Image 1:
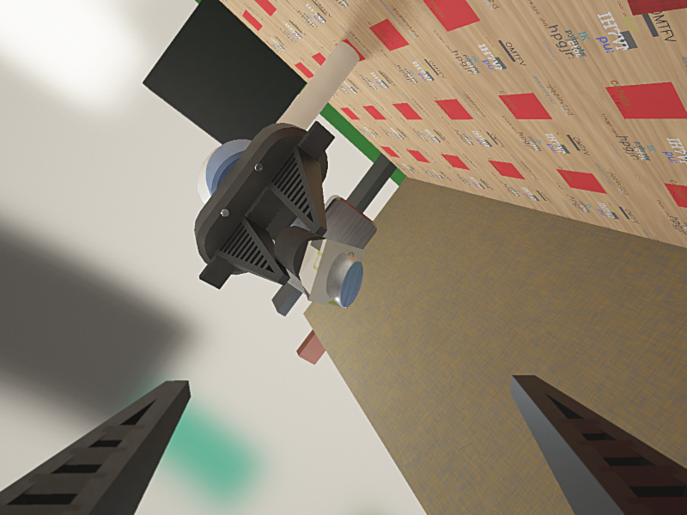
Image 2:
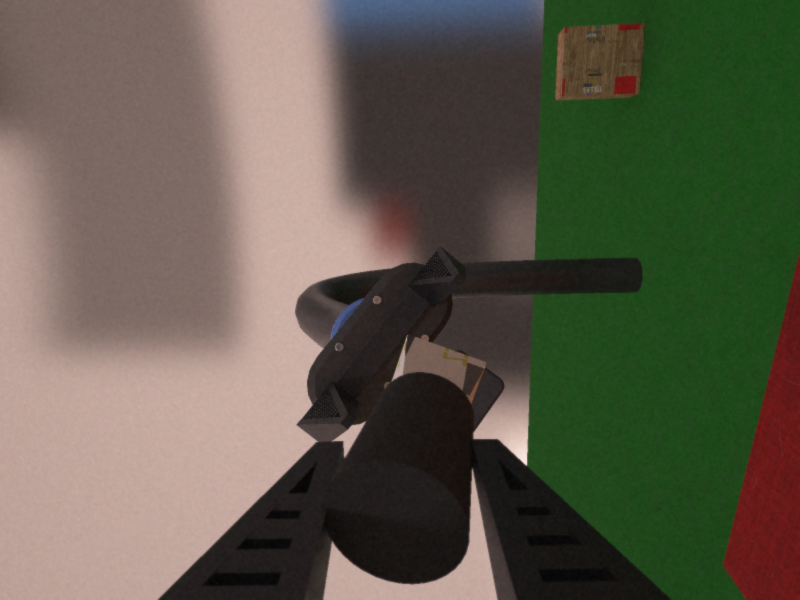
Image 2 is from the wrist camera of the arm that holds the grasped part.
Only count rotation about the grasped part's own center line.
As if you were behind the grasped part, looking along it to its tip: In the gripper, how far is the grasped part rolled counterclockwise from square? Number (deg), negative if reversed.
-19.0

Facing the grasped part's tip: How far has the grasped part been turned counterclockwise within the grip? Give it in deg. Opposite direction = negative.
19.0

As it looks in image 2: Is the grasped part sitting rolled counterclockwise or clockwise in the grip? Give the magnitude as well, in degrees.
19.0° clockwise

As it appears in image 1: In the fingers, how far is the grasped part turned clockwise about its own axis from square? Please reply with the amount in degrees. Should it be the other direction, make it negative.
-19.0
